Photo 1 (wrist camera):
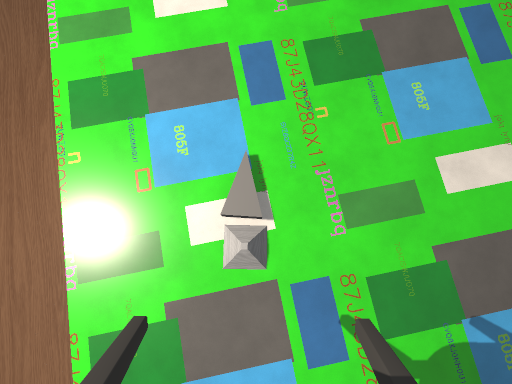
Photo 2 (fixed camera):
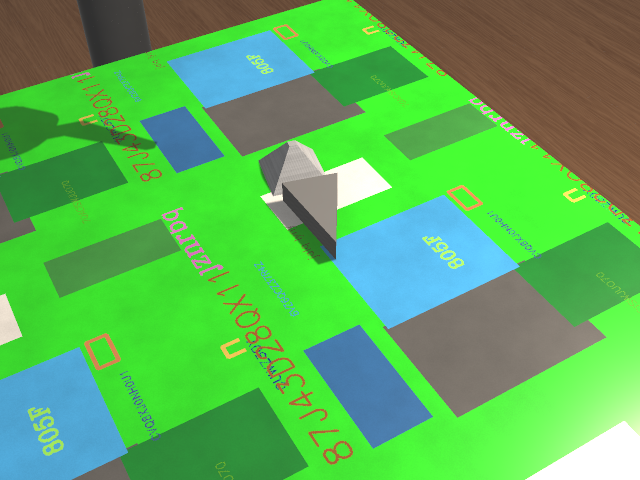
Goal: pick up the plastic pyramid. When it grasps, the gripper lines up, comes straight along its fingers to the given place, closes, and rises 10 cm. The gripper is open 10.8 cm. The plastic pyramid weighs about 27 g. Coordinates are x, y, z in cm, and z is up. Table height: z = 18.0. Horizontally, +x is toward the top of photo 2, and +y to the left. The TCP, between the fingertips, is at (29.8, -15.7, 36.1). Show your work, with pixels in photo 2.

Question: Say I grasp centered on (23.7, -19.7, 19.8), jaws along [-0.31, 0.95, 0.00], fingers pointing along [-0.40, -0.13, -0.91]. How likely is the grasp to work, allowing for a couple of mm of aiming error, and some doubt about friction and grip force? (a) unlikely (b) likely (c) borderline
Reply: Open fingertips: (251, 186) and (376, 159)
Their height above the table: 1.8 cm
Way in: clear.
Between the pads: nothing. They close 0.9 cm to the side of it.
Answer: a
